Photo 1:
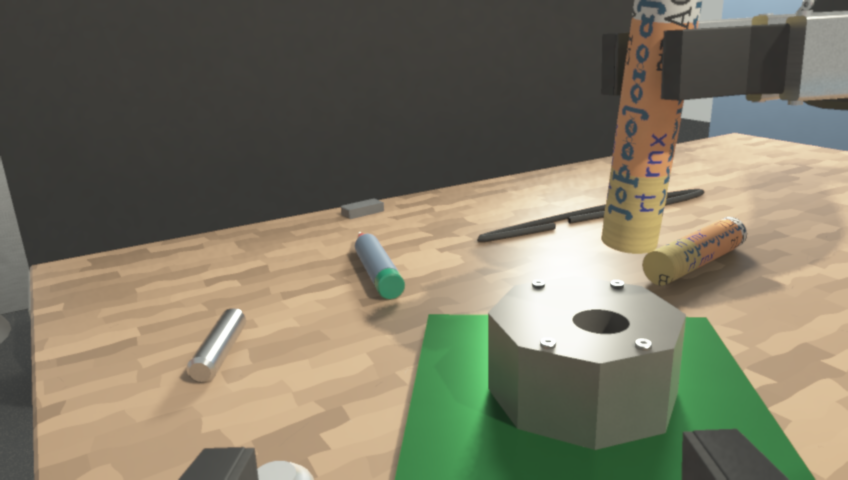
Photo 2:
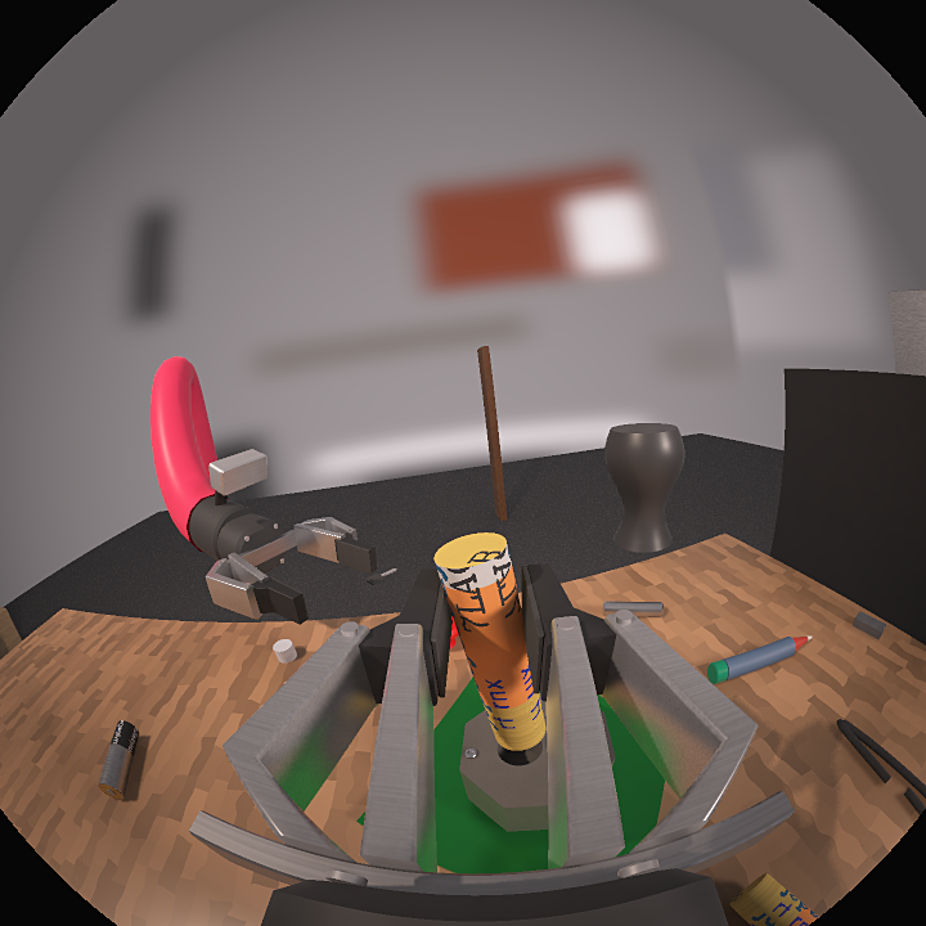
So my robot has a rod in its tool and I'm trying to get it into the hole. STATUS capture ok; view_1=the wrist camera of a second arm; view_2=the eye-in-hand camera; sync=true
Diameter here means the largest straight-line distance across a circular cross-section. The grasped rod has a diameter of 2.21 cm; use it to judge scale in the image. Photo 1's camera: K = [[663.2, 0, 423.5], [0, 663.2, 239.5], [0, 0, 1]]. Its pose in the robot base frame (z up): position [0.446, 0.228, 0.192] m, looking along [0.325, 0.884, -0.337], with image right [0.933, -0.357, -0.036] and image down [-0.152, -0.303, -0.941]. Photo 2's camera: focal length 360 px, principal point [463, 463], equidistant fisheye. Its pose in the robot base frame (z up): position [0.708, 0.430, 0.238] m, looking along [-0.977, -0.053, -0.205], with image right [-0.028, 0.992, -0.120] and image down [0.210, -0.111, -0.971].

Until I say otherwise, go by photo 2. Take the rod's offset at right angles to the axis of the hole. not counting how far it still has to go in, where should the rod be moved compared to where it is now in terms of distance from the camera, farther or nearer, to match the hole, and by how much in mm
farther, 11.3 mm
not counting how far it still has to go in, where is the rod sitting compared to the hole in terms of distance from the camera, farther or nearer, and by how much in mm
nearer, 11.3 mm
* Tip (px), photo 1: [628, 241]
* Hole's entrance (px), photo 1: [600, 321]
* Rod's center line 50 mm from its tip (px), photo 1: [648, 120]
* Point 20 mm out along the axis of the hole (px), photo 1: [603, 276]
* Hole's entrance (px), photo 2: [519, 747]
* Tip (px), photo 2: [520, 730]
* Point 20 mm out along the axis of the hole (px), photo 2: [518, 727]
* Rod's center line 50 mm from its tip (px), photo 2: [498, 654]
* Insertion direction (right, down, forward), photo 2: [0.12, 0.97, 0.21]
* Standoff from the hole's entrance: 33.4 mm
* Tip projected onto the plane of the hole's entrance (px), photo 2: [521, 765]
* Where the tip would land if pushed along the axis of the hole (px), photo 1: [623, 316]
